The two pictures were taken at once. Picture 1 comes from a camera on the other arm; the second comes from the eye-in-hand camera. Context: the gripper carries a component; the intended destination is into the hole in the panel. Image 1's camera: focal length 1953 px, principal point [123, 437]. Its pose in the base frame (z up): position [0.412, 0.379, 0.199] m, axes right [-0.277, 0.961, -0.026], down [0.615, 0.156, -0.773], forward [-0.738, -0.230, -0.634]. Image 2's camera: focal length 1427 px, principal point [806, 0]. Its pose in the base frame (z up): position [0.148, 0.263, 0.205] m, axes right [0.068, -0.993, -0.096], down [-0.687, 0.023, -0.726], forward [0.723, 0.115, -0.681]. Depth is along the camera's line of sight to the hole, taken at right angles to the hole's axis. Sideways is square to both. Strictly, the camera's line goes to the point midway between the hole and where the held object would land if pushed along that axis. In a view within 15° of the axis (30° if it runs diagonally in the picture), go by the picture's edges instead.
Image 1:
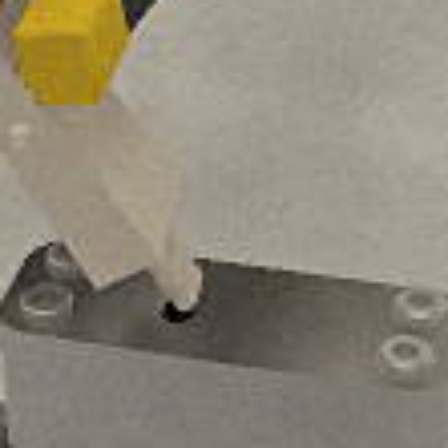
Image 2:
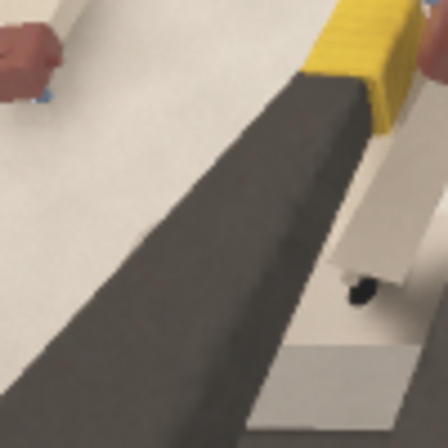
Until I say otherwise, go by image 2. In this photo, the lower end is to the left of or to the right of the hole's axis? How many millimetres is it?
Left, 0.6 mm

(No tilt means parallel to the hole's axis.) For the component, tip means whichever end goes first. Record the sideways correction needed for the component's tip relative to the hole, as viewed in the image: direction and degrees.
Right, 29.6°

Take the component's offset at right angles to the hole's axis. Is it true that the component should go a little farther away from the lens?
No

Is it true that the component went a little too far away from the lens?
Yes
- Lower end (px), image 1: [191, 293]
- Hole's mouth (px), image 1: [182, 302]
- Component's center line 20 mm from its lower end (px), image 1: [84, 157]
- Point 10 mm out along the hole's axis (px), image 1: [181, 226]
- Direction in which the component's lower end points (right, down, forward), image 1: [0.58, 0.68, 0.46]
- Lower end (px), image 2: [352, 262]
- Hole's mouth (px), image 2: [367, 278]
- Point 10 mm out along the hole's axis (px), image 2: [339, 224]
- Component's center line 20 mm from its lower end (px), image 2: [408, 157]
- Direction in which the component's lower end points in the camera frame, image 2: [-0.48, 0.67, 0.57]
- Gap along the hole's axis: 2.0 mm
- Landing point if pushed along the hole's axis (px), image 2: [358, 273]
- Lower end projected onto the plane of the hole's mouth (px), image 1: [191, 308]

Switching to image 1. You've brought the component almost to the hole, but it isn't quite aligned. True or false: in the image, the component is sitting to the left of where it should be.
False
